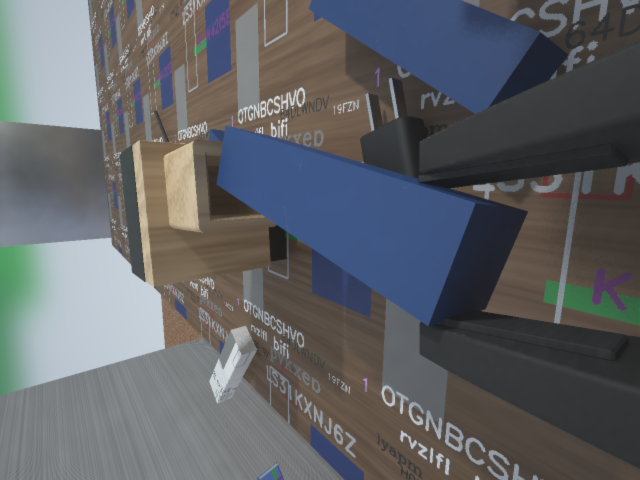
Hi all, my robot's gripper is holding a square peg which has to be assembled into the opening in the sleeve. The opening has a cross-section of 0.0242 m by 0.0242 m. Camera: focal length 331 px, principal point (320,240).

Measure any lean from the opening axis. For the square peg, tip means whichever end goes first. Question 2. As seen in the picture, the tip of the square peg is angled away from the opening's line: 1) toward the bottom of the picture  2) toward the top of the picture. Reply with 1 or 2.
2
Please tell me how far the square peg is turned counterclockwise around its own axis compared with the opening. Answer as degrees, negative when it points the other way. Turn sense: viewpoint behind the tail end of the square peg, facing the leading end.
-6
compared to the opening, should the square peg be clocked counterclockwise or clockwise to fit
counterclockwise
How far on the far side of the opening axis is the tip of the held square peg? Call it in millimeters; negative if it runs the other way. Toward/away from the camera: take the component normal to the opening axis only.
4.0
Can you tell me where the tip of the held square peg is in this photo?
(247,160)
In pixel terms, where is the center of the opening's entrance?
(239,186)
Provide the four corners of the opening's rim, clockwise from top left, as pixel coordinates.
(207,154), (263,158), (266,214), (212,218)
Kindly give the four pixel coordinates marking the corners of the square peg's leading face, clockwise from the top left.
(225,125), (277,137), (266,190), (216,184)
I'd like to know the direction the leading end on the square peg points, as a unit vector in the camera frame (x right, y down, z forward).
[-0.59, -0.37, 0.71]
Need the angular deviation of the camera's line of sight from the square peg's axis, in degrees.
27 degrees
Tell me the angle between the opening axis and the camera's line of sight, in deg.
26 degrees
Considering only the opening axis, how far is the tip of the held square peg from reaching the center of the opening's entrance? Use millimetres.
4.9 mm
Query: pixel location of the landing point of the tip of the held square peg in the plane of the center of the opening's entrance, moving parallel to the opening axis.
(242,161)
